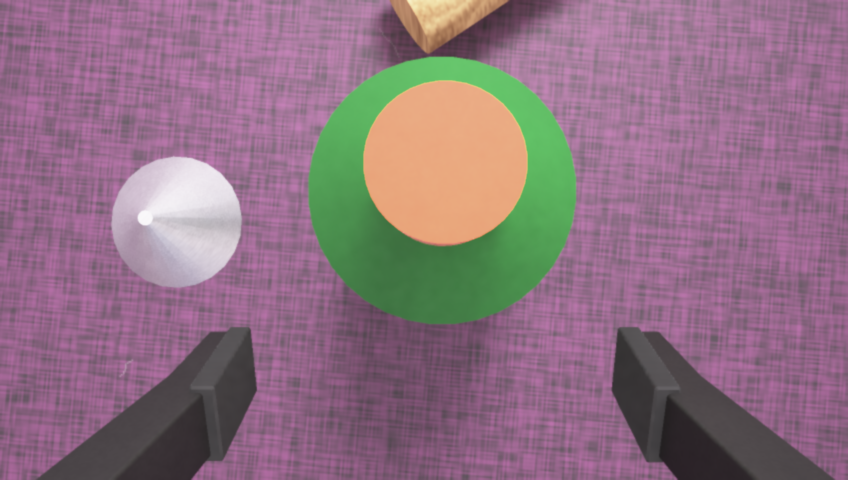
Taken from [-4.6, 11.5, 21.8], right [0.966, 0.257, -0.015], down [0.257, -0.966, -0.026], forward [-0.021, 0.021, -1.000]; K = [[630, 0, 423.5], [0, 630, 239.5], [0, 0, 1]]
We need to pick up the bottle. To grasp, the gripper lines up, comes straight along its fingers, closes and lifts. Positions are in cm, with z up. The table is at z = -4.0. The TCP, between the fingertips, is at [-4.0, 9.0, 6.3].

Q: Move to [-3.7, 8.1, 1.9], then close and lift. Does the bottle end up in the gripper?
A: No
